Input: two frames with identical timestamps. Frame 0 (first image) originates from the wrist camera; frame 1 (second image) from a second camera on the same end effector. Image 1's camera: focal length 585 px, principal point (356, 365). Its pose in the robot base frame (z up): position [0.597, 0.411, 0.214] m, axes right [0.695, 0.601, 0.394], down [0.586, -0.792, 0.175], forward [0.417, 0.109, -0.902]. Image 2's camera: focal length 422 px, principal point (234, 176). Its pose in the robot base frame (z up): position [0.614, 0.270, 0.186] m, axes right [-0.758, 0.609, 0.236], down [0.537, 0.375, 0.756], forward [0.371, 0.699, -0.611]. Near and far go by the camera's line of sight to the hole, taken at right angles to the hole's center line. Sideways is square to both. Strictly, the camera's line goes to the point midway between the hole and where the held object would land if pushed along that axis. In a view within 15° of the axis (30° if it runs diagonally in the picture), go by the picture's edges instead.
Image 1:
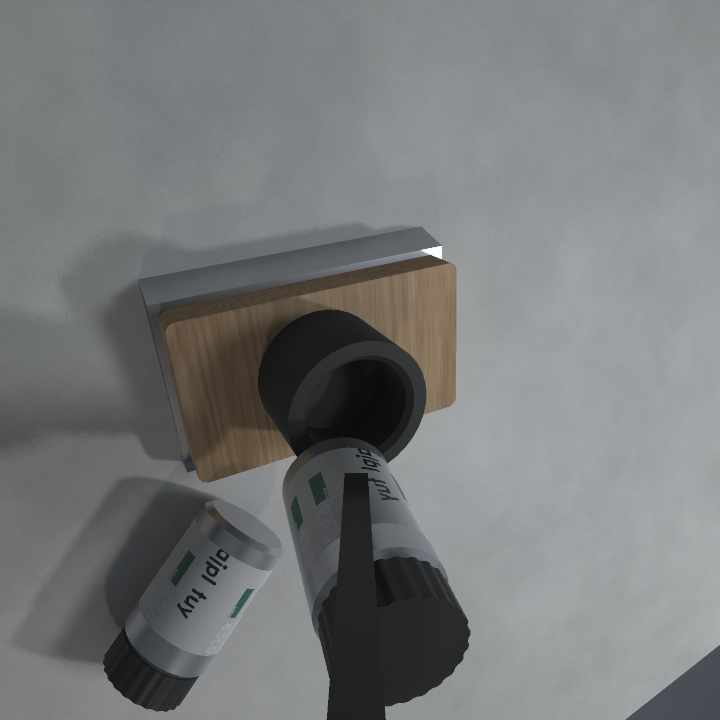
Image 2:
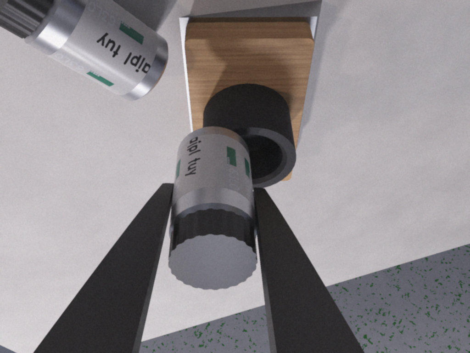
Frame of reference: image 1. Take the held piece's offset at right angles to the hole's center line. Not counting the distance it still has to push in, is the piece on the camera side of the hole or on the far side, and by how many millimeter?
On the far side, 9.3 mm.

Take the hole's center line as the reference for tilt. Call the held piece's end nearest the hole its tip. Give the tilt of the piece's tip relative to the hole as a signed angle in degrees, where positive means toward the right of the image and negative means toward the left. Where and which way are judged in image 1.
+9°

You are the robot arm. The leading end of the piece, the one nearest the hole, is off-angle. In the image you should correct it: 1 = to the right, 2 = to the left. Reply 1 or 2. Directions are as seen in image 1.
2

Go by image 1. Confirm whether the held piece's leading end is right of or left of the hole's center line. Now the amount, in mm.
left, 19.6 mm

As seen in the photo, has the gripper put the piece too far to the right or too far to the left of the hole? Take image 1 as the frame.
It has put it too far to the left.

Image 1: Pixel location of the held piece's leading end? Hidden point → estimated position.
(335, 481)

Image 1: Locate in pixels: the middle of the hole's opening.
(360, 412)

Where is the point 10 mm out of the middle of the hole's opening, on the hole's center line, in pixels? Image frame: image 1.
(374, 427)

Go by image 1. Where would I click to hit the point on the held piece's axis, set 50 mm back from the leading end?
(382, 603)

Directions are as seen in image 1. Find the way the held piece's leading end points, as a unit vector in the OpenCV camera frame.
[-0.25, -0.40, 0.88]

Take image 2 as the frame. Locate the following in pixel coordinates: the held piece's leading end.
(213, 153)

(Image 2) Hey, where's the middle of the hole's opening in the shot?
(248, 161)

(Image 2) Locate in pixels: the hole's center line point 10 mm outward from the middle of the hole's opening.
(249, 176)

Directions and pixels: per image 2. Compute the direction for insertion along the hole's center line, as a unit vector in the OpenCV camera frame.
[-0.02, -0.78, 0.63]

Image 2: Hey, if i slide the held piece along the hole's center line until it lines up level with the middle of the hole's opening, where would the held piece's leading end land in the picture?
(213, 144)

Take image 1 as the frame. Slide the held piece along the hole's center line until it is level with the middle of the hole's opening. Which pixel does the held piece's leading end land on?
(327, 470)
